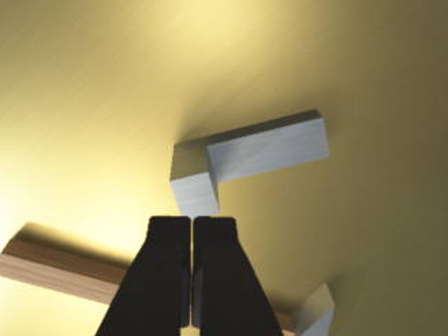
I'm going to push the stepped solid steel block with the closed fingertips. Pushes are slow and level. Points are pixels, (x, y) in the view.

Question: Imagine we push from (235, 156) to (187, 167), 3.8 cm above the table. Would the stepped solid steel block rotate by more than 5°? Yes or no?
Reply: Yes
